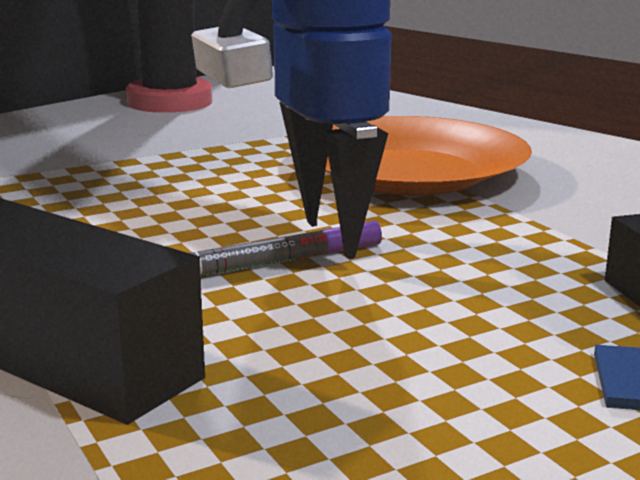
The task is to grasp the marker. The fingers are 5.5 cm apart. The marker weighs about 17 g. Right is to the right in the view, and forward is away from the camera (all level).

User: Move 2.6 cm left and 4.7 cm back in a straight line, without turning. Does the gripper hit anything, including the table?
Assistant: Yes
